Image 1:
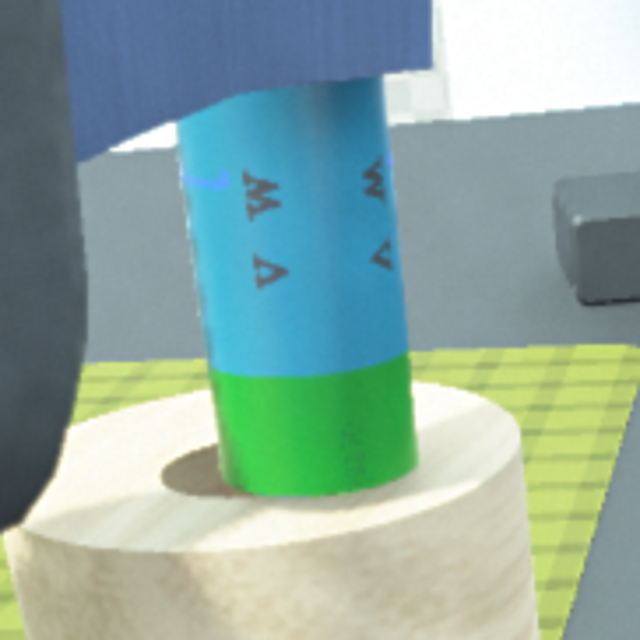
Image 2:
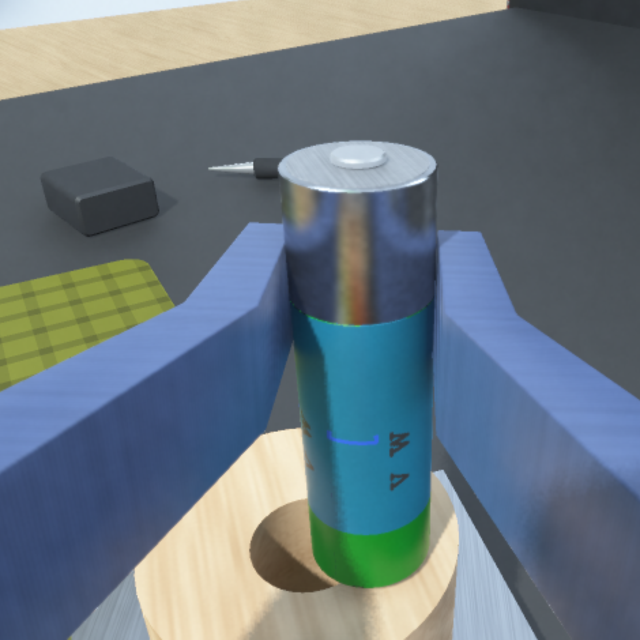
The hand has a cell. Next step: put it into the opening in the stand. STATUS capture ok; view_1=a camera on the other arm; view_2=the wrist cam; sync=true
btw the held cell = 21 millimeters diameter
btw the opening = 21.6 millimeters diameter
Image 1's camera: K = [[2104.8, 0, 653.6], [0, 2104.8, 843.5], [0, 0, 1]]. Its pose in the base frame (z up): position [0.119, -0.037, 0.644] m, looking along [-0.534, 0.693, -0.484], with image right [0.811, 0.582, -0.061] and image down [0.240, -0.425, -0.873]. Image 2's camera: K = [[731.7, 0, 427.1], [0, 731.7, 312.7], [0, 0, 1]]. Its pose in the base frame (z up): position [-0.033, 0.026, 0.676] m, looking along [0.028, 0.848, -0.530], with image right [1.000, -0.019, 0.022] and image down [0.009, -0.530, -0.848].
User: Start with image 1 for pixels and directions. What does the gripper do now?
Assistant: Swing the cell's top 2° toward the camera, pivoting on its lower end. Shift the cell 6.7 mm left and 8.9 mm away from the camera. Then slide it straight in.
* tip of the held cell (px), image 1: (321, 470)
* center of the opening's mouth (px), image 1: (257, 464)
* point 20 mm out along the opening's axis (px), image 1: (229, 282)
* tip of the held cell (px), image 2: (371, 541)
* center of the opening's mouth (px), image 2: (310, 541)
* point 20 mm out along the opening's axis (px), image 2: (302, 460)
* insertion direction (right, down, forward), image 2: [-0.02, 0.85, 0.53]
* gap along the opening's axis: 1.4 mm
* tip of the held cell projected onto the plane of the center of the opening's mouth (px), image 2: (371, 547)
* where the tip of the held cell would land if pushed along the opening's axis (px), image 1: (323, 482)
